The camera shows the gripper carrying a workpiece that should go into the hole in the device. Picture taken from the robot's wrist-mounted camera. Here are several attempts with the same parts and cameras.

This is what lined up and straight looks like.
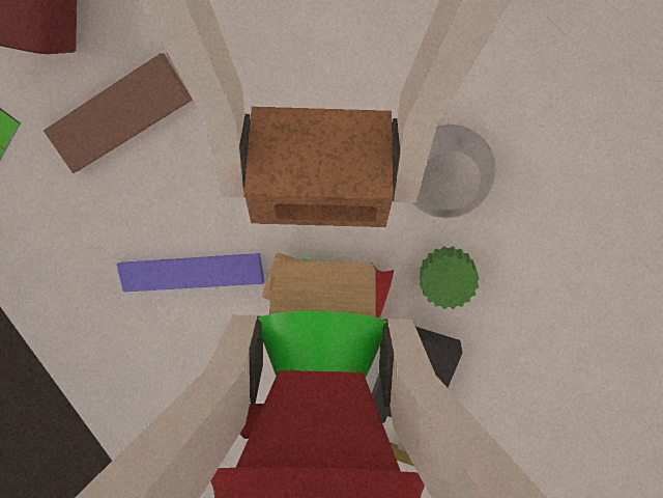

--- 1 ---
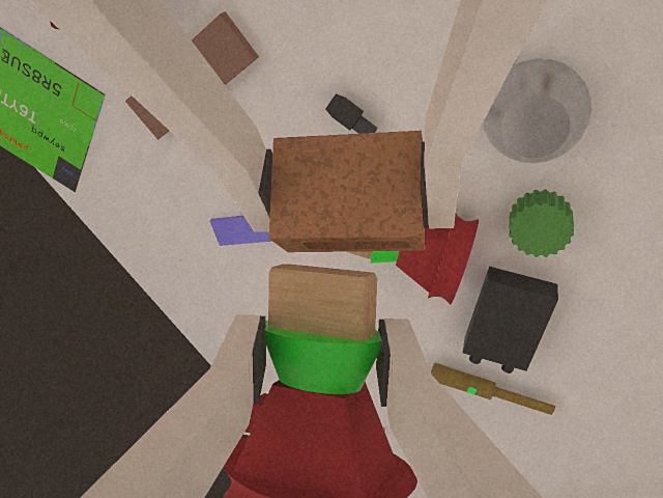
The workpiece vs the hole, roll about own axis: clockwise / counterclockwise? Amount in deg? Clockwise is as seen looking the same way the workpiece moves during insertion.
counterclockwise, 12 deg

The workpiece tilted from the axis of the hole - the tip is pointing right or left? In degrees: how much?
right, 1 deg

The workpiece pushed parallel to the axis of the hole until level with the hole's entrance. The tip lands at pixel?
(323, 237)

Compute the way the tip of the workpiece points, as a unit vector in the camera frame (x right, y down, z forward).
[0.03, -0.99, -0.14]

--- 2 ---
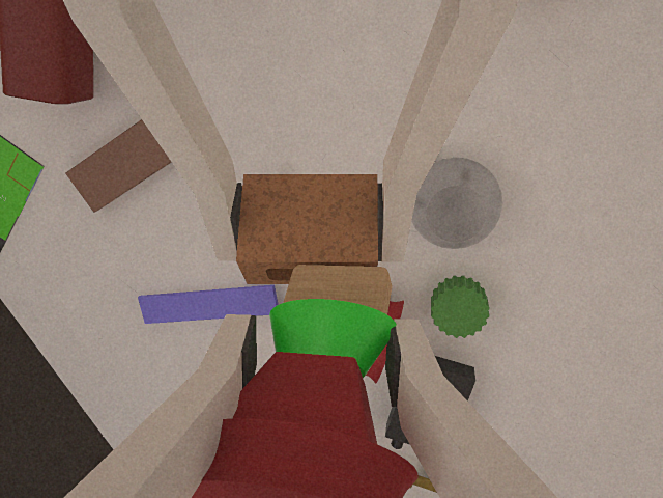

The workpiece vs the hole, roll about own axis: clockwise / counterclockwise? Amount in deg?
counterclockwise, 12 deg

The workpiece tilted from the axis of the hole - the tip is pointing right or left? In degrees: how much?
right, 11 deg

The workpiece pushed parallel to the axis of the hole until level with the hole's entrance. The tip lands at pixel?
(343, 265)

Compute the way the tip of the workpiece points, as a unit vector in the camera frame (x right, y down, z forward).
[0.20, -0.78, 0.60]

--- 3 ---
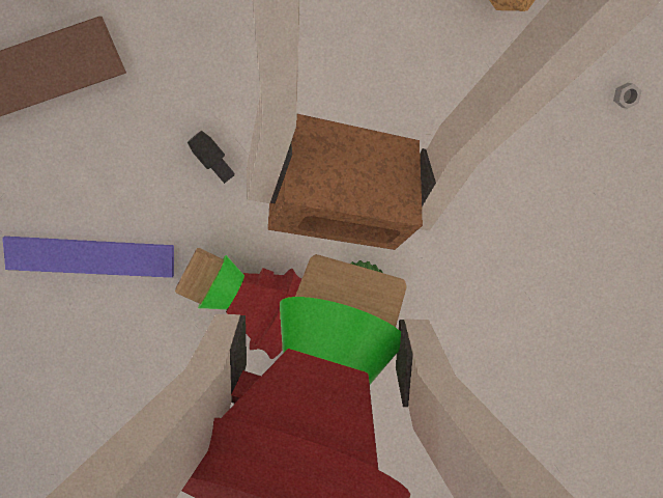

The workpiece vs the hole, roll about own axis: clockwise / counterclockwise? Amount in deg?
counterclockwise, 18 deg

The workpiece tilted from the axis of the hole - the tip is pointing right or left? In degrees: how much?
right, 15 deg

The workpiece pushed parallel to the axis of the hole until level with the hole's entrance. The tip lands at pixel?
(358, 231)

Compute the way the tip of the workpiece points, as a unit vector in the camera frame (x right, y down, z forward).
[0.29, -0.81, 0.51]

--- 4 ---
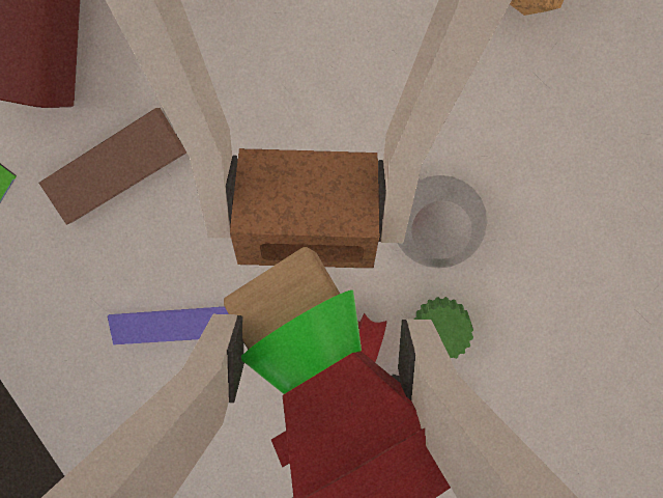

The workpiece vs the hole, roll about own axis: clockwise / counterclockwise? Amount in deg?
counterclockwise, 19 deg

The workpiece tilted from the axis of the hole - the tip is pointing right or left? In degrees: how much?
left, 32 deg

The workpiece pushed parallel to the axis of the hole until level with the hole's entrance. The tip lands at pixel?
(270, 245)

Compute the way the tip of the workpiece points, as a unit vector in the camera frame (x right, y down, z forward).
[-0.50, -0.84, 0.23]

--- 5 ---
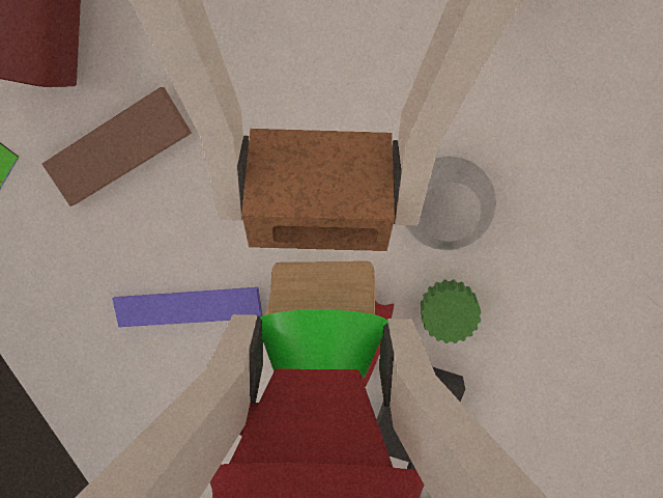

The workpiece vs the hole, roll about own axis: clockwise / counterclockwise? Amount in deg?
counterclockwise, 7 deg

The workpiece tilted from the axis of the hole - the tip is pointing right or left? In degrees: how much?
right, 1 deg

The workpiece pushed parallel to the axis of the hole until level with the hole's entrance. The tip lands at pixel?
(324, 240)

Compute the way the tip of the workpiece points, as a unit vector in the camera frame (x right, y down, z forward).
[0.03, -0.91, 0.41]

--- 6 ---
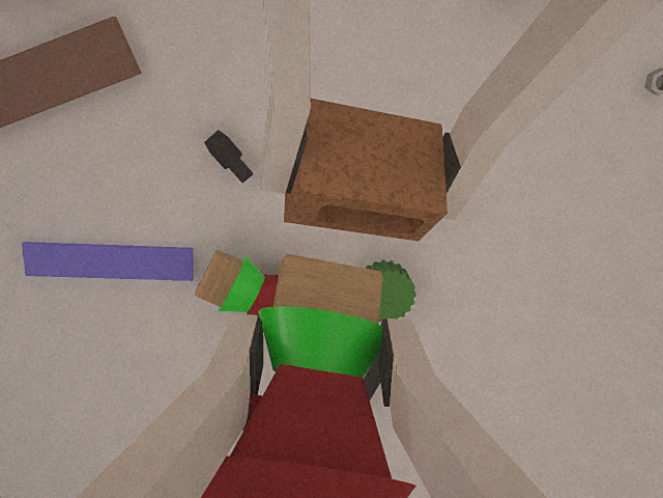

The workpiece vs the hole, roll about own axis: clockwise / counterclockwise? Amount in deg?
counterclockwise, 5 deg

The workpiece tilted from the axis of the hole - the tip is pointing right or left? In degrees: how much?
right, 6 deg

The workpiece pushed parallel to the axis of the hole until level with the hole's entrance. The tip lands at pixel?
(332, 231)

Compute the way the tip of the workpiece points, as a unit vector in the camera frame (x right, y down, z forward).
[0.12, -0.91, 0.39]

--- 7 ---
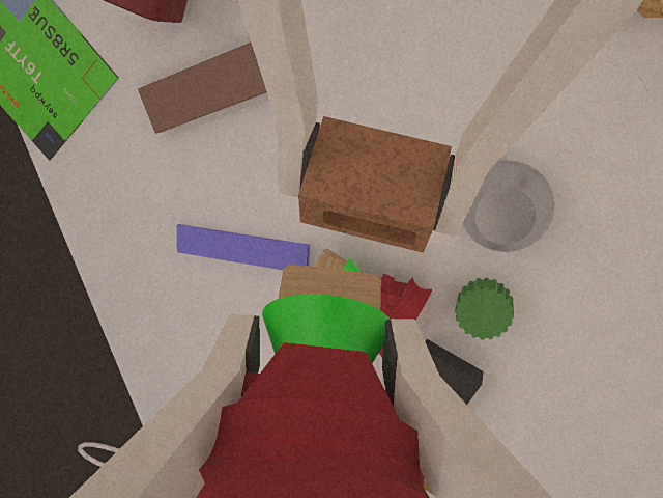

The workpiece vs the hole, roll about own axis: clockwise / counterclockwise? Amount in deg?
0 deg

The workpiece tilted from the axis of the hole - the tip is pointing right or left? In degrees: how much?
left, 7 deg

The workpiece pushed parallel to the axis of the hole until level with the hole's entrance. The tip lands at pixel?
(348, 218)

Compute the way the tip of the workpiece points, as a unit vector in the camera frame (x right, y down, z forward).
[0.07, -0.69, 0.72]
